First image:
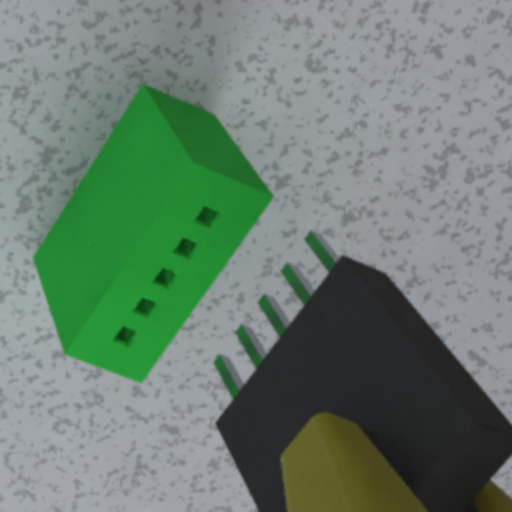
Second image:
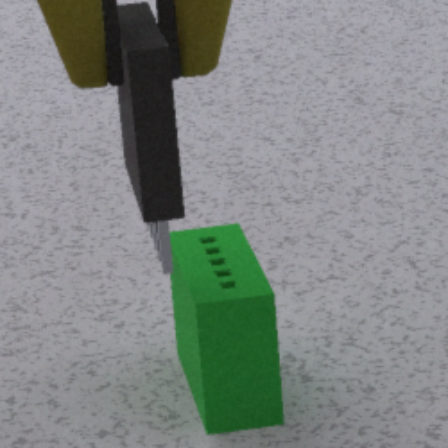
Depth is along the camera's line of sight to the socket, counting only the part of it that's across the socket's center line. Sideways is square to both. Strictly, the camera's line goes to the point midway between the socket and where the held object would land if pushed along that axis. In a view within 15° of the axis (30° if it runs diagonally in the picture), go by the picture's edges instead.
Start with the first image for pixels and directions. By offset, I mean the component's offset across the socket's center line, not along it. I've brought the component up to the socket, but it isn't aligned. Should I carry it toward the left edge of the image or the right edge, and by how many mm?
The left edge, 9.5 mm
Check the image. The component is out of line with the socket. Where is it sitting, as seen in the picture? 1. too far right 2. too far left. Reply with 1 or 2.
1
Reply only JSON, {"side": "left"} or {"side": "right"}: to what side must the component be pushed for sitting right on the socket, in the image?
{"side": "left"}
